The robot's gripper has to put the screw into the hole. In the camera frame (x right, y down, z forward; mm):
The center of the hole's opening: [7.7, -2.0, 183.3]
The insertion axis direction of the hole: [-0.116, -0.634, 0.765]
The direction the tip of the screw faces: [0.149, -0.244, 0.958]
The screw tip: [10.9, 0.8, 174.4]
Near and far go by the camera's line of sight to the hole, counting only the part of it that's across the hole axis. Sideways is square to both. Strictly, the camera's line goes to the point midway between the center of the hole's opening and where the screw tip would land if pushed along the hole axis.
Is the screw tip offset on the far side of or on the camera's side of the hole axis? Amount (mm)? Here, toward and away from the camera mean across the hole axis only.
camera's side, 3.0 mm

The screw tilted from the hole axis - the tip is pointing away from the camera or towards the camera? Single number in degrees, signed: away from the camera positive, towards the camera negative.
28

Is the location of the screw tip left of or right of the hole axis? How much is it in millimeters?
right, 2.9 mm

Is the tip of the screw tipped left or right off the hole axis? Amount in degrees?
right, 9°
